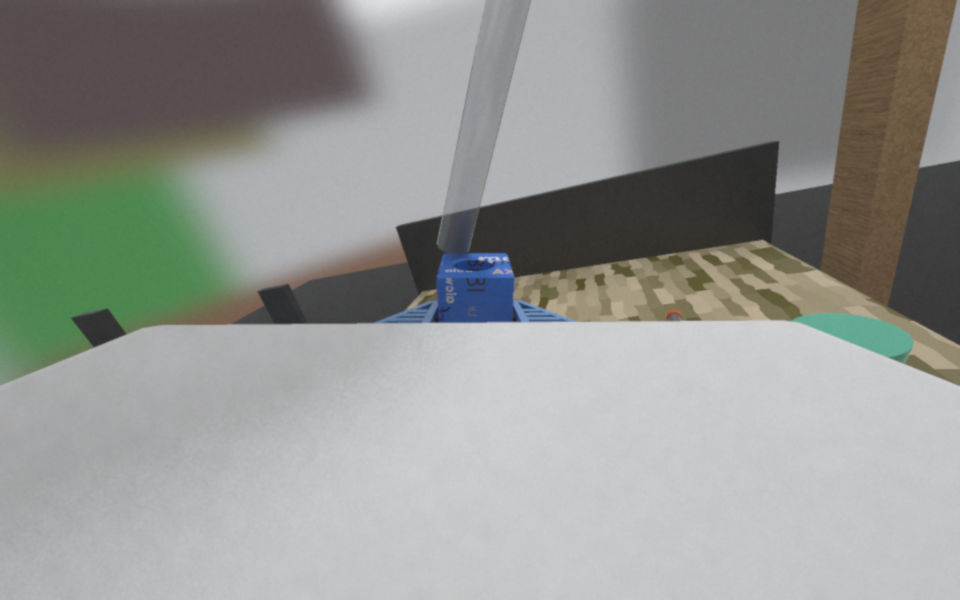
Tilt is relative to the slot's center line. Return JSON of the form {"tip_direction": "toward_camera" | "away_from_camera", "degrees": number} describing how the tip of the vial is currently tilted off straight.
{"tip_direction": "away_from_camera", "degrees": 6}
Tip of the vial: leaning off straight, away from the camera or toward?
Away
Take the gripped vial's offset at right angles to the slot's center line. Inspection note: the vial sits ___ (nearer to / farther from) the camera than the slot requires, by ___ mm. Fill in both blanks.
Farther from, 12.5 mm
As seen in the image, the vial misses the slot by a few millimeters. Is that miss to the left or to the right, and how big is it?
To the left, 7.5 mm
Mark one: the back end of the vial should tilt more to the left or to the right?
left
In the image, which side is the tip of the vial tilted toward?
Left
